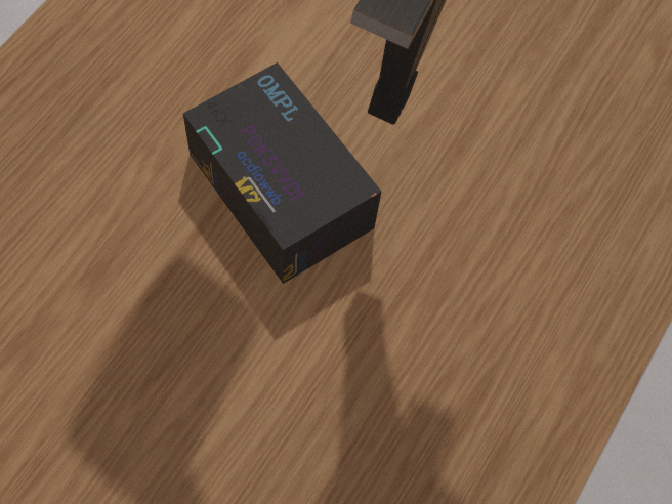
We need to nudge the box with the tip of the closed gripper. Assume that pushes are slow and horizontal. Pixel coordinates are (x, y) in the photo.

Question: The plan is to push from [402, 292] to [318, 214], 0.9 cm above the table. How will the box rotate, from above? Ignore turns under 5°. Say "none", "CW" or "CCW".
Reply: none
